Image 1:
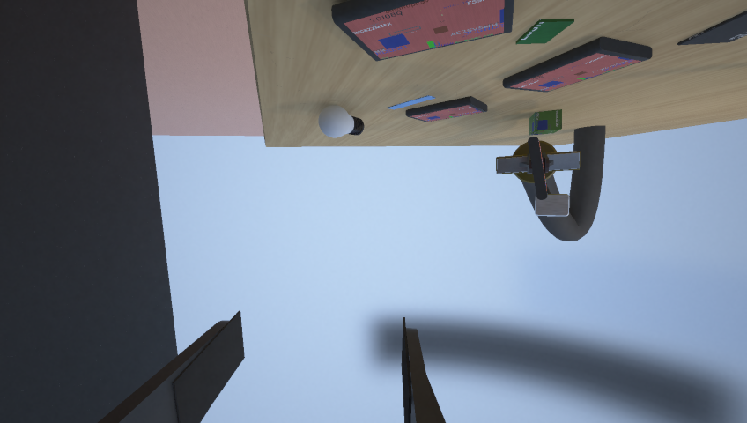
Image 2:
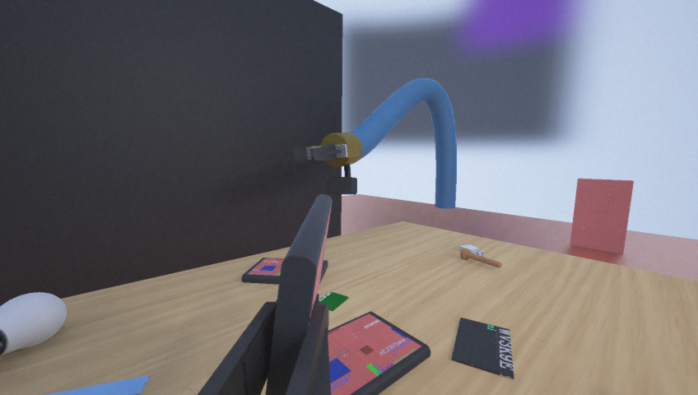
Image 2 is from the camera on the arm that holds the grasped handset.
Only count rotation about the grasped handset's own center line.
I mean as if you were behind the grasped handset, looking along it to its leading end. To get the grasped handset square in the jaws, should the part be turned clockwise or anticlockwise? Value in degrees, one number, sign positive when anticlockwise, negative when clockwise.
8
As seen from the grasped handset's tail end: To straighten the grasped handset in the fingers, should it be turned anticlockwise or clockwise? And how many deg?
anticlockwise, 8°
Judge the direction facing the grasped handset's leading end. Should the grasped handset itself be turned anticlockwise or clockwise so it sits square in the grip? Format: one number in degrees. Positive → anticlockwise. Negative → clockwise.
-8
